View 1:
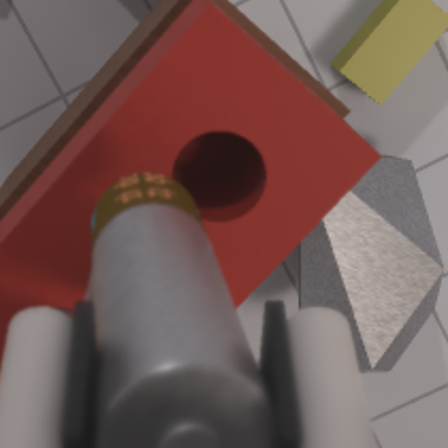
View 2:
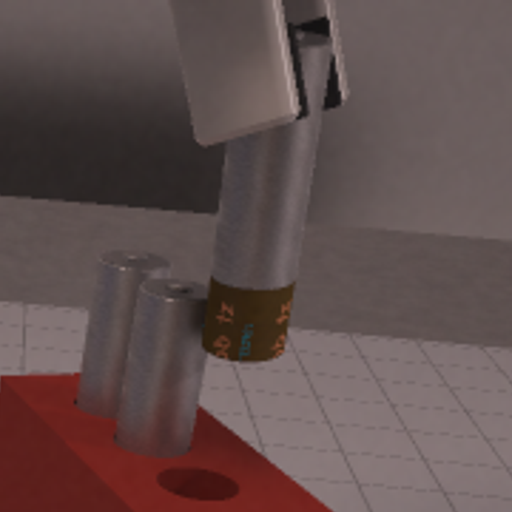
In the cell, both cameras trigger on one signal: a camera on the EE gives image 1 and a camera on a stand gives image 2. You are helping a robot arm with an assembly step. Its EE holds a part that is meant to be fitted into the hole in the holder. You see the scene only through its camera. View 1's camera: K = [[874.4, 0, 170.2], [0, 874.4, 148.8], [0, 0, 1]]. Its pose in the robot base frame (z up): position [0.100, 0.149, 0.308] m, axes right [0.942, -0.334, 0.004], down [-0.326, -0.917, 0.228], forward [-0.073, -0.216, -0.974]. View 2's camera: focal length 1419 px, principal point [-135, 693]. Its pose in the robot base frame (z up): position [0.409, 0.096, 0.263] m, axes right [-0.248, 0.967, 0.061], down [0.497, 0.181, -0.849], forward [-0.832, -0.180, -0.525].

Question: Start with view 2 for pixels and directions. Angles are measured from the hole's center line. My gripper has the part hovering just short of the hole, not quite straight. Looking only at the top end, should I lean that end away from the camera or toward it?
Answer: Away from the camera.
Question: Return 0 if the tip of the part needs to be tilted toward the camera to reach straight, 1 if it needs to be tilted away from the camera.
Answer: 0
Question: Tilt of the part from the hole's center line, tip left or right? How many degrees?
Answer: 3 degrees right
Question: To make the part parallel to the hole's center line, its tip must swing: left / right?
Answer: Left
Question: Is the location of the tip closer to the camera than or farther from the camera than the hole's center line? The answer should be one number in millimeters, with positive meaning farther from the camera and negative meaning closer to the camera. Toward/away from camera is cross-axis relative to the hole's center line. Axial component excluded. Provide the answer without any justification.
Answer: 13.7
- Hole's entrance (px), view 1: [219, 177]
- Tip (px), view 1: [145, 223]
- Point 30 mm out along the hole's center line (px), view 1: [229, 223]
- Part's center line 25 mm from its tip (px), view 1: [157, 283]
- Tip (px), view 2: [242, 348]
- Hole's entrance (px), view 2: [197, 483]
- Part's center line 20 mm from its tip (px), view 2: [255, 260]
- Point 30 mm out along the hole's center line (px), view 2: [223, 356]
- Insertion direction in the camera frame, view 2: [-0.06, 0.85, 0.53]
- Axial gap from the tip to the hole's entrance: 28.4 mm
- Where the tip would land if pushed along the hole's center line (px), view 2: [218, 465]
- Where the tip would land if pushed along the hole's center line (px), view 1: [148, 180]
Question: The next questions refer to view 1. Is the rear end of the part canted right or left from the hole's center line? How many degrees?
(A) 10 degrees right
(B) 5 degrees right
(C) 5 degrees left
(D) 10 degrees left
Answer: B
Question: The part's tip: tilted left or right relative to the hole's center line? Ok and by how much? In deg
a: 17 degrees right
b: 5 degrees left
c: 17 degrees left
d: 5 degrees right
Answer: b
